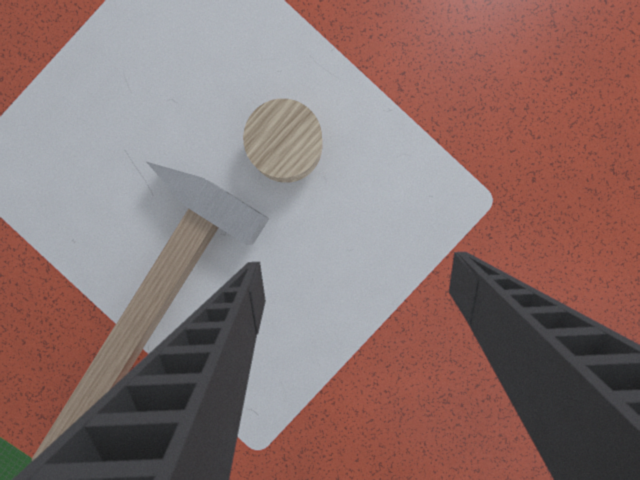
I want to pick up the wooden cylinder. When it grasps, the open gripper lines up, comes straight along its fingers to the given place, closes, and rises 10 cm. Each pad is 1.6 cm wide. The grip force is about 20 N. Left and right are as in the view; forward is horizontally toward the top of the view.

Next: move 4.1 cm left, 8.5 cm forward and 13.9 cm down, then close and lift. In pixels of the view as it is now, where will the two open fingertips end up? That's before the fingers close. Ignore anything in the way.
(241, 144) and (325, 140)

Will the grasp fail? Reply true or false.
false

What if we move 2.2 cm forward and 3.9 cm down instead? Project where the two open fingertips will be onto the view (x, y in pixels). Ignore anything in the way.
(278, 222) and (418, 215)

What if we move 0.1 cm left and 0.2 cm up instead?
(257, 282) and (449, 273)

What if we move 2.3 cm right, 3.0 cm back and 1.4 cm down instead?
(330, 354) and (498, 347)
